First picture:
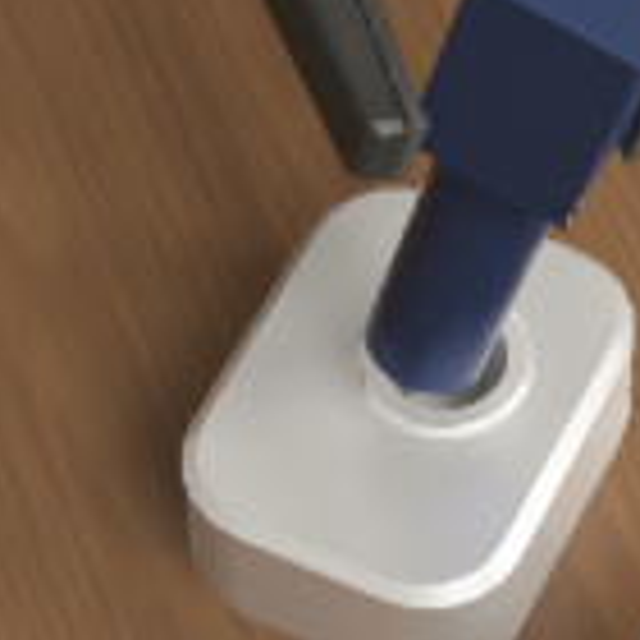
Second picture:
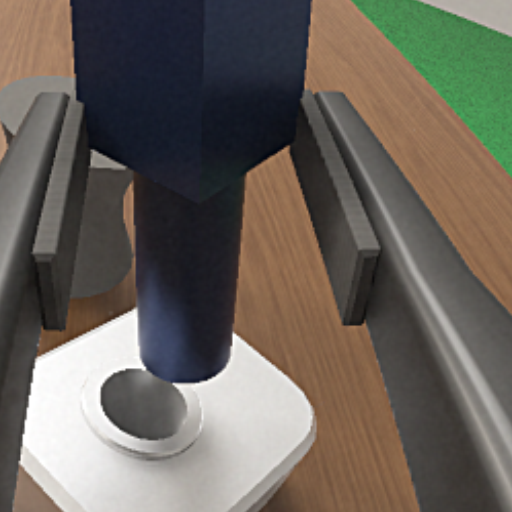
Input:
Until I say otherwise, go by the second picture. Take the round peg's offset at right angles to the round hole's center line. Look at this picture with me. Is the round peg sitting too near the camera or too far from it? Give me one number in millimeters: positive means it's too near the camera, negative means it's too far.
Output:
-5 mm
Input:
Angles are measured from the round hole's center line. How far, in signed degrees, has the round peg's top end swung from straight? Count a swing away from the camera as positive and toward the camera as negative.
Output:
-6°
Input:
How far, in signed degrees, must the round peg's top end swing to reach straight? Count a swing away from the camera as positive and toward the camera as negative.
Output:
+6°
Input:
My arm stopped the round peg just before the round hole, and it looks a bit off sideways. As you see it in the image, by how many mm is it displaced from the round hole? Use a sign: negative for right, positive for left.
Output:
-3 mm
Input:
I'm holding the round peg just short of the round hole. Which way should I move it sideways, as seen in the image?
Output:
Left.
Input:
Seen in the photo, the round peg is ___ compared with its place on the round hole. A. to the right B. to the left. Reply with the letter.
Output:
A
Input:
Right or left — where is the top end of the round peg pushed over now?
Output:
It is pushed over to the left.
